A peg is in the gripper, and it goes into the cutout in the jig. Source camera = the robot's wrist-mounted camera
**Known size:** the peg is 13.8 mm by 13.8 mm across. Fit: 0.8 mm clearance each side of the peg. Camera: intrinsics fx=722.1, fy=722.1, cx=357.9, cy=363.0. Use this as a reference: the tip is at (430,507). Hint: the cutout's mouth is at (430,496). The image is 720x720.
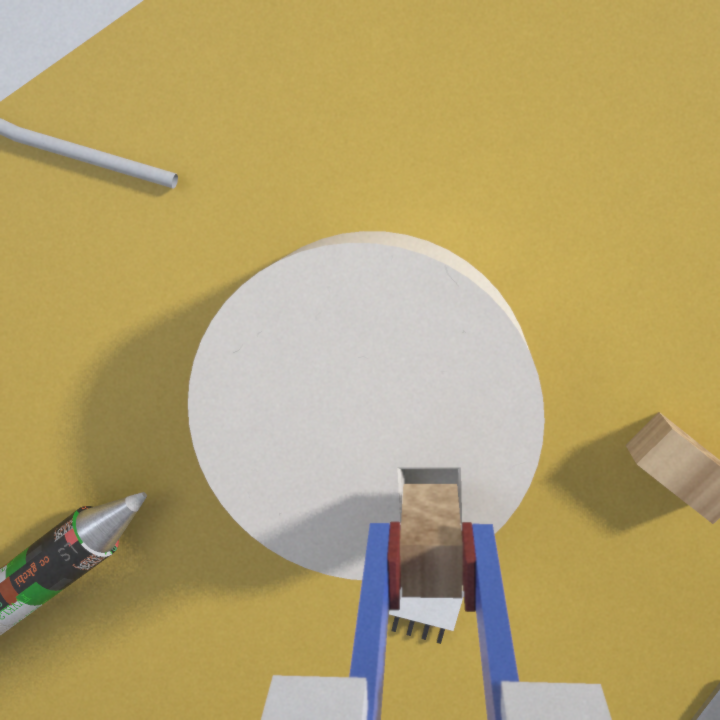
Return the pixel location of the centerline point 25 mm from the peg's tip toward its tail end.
(431,563)
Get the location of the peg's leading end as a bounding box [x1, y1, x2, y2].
[403, 484, 457, 530]
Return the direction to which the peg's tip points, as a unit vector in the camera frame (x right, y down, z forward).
[0.09, -0.32, 0.94]
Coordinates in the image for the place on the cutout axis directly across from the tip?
(429,509)
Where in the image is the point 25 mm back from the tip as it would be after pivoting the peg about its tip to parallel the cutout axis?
(426,558)
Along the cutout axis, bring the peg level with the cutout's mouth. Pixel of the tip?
(431,494)
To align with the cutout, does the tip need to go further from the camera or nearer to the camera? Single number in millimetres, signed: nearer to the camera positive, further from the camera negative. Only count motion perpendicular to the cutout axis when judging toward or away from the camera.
-1
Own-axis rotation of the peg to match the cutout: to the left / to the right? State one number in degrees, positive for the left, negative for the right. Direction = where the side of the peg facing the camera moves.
1.1
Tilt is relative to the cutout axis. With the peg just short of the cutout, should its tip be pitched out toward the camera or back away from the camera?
Back away from the camera
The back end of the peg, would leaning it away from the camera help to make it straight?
No
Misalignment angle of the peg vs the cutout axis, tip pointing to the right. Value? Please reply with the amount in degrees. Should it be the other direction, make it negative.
-2.5
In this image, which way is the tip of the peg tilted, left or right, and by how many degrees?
Left, 2.5 degrees
